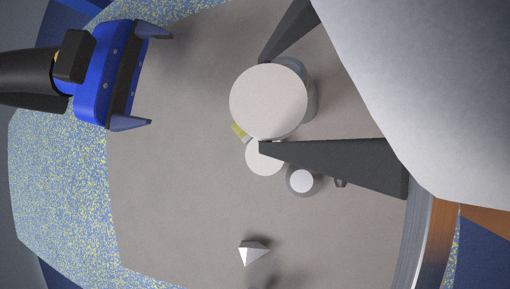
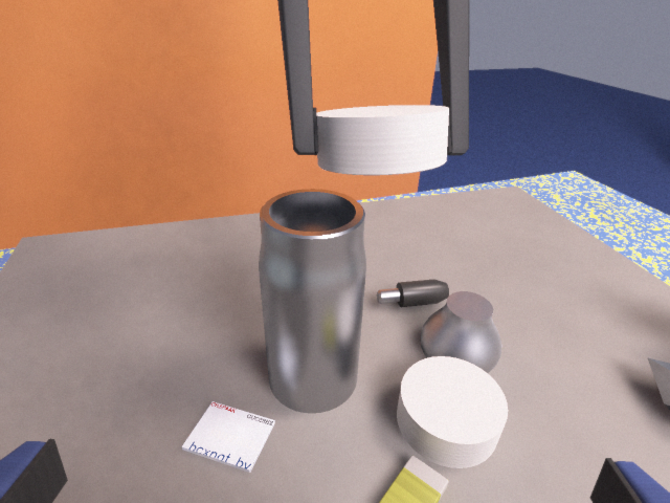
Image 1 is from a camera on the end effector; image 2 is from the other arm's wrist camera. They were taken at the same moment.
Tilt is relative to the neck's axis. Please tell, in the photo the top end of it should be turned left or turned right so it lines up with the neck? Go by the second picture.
right

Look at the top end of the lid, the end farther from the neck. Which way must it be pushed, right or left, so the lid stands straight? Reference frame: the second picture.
Right

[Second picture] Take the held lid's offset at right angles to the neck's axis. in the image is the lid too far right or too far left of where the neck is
too far right

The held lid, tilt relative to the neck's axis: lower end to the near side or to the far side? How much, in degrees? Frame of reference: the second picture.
10 degrees to the near side

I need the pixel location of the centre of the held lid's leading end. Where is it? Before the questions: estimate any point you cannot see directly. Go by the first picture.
(270, 106)

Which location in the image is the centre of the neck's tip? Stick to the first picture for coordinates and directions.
(281, 79)

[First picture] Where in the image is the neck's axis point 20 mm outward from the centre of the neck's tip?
(275, 70)

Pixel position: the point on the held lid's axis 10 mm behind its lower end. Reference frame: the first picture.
(268, 102)

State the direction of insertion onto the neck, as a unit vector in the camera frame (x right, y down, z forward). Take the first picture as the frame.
[0.33, 0.04, 0.94]

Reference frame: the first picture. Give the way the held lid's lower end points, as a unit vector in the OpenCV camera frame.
[0.14, 0.09, 0.99]

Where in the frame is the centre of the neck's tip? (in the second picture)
(312, 210)

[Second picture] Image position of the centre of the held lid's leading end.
(381, 161)

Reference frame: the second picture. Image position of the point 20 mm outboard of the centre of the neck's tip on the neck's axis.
(312, 160)

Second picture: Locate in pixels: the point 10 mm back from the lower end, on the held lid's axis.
(381, 132)

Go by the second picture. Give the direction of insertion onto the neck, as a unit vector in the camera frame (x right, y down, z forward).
[-0.03, 0.83, 0.55]

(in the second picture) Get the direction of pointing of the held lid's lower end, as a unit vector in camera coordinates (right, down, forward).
[0.05, 0.92, 0.39]

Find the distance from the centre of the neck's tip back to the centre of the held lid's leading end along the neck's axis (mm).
20

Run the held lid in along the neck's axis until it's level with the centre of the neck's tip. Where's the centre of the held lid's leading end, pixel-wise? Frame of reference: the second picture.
(376, 210)

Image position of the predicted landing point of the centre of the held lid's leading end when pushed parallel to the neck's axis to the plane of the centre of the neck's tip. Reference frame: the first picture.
(277, 111)
